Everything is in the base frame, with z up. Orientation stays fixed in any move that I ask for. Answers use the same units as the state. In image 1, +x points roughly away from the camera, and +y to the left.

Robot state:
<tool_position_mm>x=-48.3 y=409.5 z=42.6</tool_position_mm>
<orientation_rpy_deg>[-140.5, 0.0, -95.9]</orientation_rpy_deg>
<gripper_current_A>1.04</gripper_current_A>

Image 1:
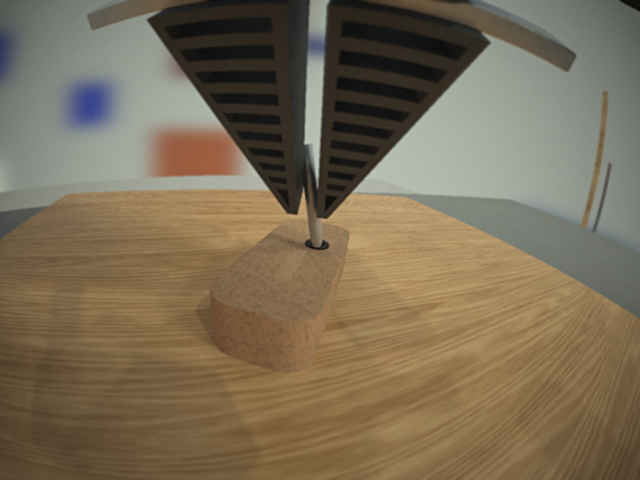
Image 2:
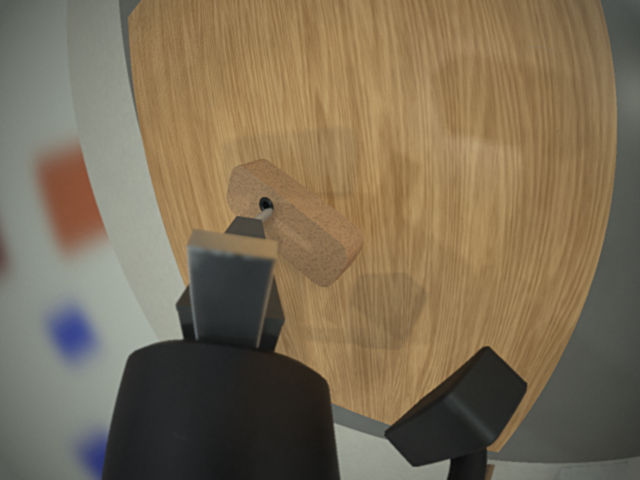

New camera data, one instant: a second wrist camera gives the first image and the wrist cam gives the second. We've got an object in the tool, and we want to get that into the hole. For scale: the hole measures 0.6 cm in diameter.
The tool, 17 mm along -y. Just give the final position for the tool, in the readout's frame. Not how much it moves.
x=-48.3 y=392.5 z=42.6
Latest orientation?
[-140.5, 0.0, -95.9]
